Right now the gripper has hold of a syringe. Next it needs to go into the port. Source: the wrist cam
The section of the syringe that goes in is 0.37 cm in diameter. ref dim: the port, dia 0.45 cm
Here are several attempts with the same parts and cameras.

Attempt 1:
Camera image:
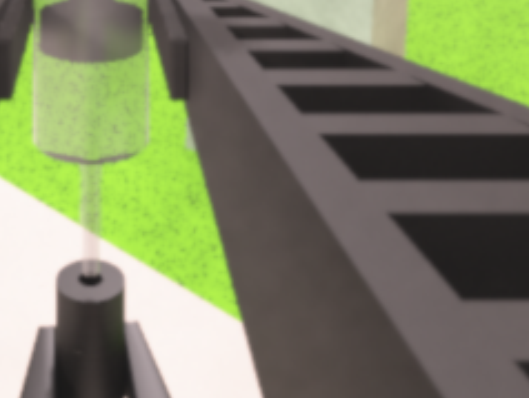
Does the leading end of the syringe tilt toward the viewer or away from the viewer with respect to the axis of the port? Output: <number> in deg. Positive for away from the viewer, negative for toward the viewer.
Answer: 0.0

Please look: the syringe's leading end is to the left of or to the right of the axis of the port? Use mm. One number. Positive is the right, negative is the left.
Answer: 0.1

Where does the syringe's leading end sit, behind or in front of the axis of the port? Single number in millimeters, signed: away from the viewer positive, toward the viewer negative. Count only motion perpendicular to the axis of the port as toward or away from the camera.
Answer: -3.2
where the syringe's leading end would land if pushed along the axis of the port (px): (91, 290)
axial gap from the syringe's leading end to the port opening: 3.6 mm

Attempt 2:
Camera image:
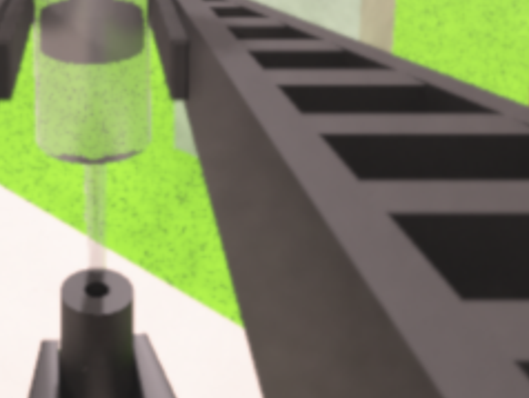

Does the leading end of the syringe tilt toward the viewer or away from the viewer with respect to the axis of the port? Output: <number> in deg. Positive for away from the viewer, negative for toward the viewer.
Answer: 1.4

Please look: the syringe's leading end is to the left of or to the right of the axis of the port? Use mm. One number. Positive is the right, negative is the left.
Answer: -0.1

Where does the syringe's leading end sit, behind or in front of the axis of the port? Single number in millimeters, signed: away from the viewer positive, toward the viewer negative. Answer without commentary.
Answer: 5.9
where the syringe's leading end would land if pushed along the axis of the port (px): (96, 268)
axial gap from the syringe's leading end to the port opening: 0.2 mm

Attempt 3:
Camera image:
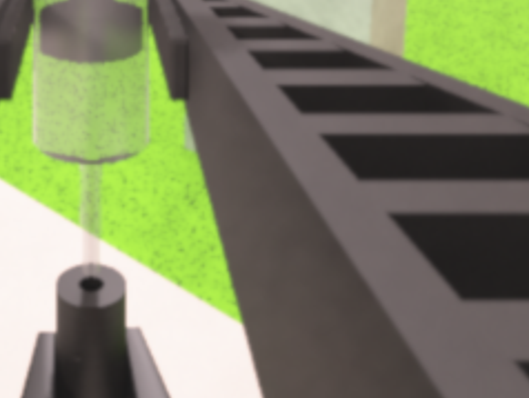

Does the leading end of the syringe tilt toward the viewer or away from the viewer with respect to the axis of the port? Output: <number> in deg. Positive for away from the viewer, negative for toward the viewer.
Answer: 0.0

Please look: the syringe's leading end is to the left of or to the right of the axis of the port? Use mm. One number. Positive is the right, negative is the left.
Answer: 0.0

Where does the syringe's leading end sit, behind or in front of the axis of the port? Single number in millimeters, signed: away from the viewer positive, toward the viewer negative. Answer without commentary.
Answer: 0.0
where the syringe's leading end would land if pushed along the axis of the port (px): (91, 284)
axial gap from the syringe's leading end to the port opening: 2.4 mm

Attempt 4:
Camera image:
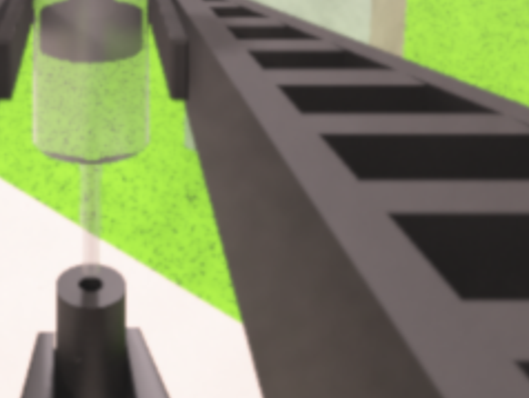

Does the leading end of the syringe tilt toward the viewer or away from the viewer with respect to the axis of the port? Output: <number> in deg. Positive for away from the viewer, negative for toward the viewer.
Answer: -0.1

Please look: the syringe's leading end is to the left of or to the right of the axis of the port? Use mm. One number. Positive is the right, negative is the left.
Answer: 0.1

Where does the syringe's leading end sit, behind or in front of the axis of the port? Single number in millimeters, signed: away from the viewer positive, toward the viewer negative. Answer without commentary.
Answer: 0.1
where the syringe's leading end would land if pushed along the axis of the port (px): (91, 283)
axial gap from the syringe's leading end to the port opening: 2.4 mm

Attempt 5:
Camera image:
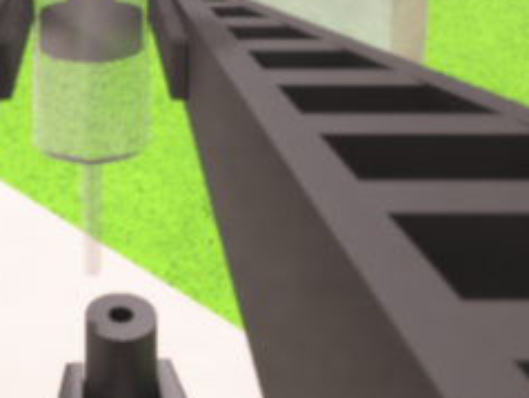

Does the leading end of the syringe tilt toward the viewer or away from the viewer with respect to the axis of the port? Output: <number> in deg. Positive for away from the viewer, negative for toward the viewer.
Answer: 0.1

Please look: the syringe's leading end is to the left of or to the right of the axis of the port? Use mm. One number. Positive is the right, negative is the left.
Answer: -4.9

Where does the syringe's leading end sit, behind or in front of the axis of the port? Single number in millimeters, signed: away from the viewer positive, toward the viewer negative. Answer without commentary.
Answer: 3.0
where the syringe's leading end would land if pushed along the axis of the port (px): (91, 303)
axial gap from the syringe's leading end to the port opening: 5.6 mm

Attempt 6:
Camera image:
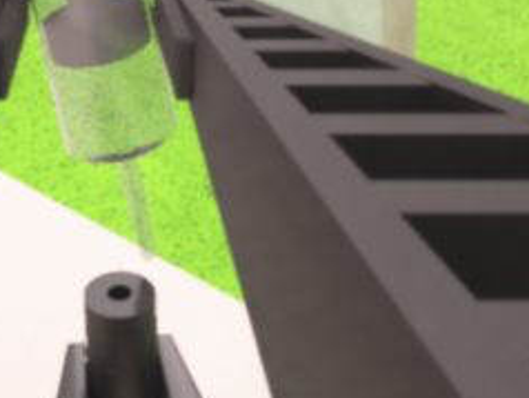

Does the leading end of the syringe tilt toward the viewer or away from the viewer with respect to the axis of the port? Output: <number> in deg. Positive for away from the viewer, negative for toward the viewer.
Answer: 3.5

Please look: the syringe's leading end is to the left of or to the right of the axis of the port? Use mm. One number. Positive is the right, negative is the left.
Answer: 5.4

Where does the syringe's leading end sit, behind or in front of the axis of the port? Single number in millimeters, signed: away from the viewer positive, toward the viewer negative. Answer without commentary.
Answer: 6.1
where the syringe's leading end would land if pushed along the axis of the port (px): (149, 269)
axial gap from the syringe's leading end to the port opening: 2.7 mm

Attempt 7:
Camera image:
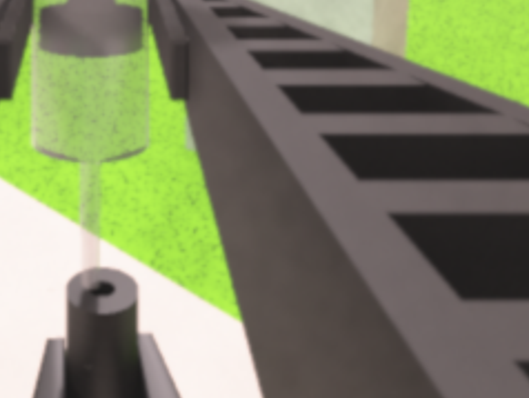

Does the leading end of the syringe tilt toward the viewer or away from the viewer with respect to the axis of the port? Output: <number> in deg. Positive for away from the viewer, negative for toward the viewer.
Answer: -5.4

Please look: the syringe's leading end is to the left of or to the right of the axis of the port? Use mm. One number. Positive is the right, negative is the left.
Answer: -2.0

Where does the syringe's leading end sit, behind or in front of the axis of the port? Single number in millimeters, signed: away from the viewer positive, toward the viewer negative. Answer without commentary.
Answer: -0.3
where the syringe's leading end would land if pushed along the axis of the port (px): (90, 289)
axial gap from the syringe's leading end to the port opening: 1.0 mm

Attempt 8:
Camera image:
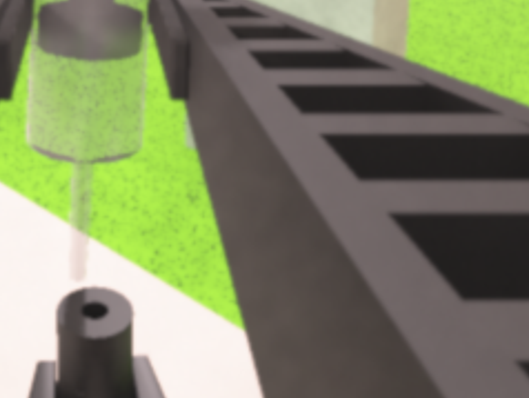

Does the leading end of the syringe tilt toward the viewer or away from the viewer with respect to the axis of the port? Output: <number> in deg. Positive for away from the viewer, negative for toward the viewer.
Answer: -2.7

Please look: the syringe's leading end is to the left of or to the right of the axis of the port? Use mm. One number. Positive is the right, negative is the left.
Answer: -2.9

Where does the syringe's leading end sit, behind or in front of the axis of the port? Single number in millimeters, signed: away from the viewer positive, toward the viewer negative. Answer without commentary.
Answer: 8.3
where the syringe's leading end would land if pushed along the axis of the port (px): (77, 278)
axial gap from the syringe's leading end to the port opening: 0.3 mm
